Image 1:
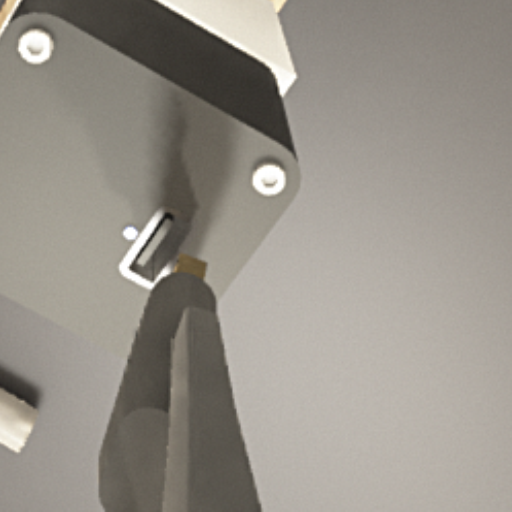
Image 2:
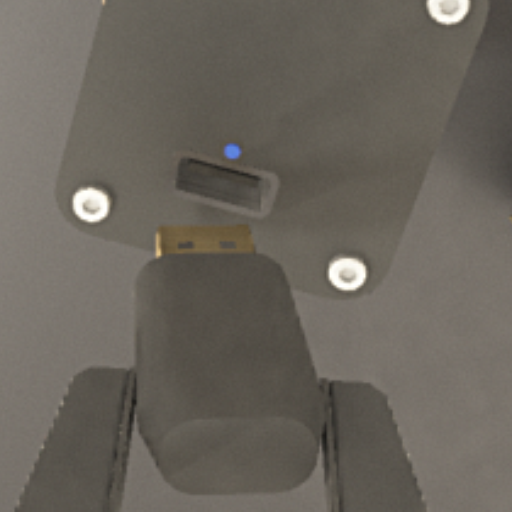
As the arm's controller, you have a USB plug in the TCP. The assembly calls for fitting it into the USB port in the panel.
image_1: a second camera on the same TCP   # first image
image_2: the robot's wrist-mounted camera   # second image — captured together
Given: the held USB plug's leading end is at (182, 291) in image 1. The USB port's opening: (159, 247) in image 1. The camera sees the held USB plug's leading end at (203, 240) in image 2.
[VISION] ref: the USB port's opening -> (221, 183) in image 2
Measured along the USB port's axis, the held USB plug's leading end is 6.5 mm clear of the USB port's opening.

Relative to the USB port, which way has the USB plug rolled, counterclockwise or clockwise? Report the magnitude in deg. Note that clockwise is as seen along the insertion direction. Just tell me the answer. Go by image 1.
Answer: 14.1° counterclockwise
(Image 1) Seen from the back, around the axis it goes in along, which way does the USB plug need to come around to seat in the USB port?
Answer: Clockwise
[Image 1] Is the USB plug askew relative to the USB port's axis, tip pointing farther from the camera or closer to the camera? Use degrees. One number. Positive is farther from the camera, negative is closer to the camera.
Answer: 8.9
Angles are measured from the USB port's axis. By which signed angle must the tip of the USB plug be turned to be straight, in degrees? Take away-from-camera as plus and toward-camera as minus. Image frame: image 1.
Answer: -8.9°
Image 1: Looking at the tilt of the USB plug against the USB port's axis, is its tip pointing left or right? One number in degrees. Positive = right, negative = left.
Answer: 5.9
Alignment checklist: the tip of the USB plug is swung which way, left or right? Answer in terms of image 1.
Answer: right
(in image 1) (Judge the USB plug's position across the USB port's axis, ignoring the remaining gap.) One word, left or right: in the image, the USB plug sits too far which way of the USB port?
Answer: right
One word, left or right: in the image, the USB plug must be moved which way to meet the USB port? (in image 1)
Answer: left
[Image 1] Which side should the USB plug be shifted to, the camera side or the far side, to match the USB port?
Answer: The camera side, 3.3 mm.
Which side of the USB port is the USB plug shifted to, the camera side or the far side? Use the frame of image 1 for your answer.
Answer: The far side, 3.3 mm.
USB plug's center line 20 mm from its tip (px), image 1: (166, 360)
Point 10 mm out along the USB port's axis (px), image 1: (157, 285)
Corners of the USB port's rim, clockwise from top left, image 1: (166, 210), (193, 226), (153, 283), (125, 269)
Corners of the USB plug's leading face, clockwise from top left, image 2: (157, 225), (249, 223), (248, 255), (157, 257)
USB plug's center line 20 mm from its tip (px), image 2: (216, 324)
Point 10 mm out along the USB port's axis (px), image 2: (219, 227)
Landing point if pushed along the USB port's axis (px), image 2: (205, 212)
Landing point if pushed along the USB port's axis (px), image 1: (182, 266)
